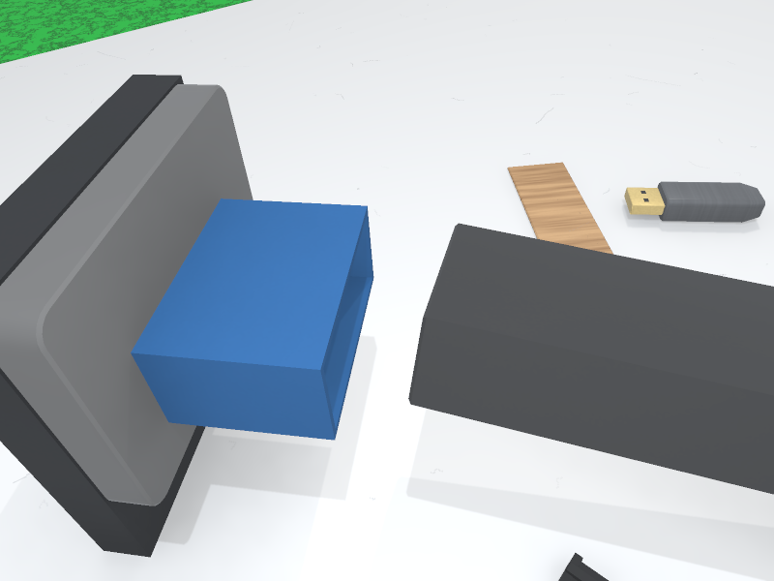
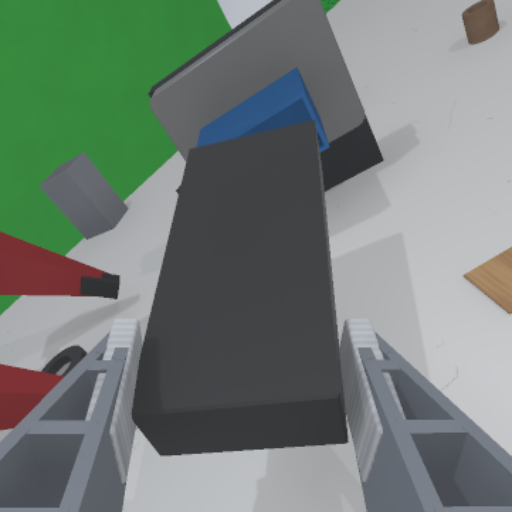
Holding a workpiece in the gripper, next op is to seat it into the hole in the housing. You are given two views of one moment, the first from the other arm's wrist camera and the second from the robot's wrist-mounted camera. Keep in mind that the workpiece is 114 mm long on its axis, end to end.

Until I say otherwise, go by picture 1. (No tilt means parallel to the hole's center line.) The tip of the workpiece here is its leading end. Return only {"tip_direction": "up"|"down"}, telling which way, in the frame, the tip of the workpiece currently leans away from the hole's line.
{"tip_direction": "up"}

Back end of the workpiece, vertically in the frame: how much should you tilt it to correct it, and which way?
8°, up

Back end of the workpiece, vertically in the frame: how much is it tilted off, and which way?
8°, down

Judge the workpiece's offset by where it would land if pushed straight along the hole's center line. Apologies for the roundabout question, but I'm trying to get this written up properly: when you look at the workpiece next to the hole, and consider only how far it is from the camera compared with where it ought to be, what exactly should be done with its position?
Move it farther from the camera

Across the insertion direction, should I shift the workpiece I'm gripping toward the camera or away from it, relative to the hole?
I should shift it away from the camera.

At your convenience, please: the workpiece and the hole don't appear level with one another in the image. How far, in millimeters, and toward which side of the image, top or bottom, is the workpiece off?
Toward the top, 4 mm

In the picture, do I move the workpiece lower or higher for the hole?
Move it lower in the picture.
